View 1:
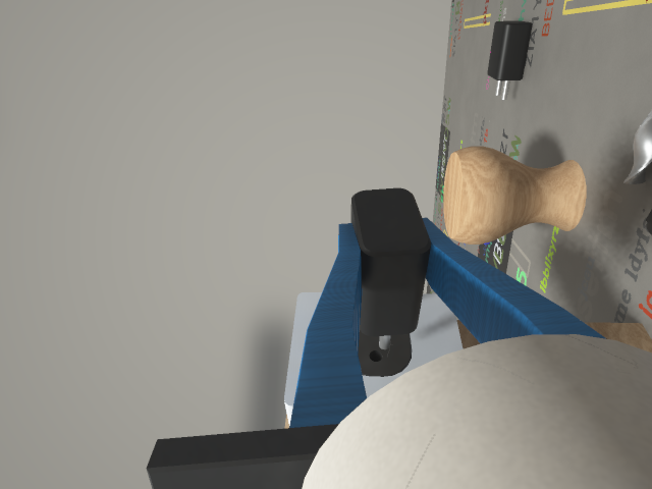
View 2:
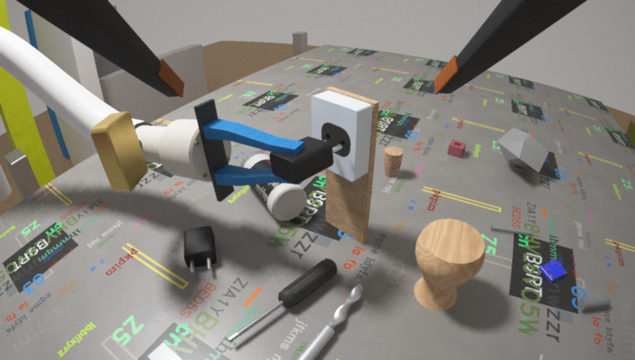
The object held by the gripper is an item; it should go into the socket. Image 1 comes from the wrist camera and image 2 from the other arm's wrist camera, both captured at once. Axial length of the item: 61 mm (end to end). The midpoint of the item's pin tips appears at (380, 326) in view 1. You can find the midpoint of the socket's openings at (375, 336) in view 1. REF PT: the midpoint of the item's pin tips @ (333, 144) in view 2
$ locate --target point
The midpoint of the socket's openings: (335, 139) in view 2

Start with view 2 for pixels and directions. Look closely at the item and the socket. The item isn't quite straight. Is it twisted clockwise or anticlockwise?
anticlockwise
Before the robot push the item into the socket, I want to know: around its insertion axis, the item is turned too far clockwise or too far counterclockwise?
Too far counterclockwise
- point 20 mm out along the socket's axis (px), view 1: (376, 307)
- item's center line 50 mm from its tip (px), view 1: (387, 240)
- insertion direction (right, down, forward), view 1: [0.04, 0.75, 0.66]
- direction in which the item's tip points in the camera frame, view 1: [0.04, 0.75, 0.66]
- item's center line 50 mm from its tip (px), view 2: (291, 163)
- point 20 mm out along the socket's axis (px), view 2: (320, 146)
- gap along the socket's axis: 4.7 mm
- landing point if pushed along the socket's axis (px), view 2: (336, 142)
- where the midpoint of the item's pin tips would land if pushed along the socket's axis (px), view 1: (380, 333)
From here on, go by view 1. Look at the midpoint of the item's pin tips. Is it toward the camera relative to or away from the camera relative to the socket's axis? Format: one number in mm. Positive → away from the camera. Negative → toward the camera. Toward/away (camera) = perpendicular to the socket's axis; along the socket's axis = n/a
2.0
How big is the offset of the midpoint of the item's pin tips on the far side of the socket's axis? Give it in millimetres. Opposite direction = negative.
2.0
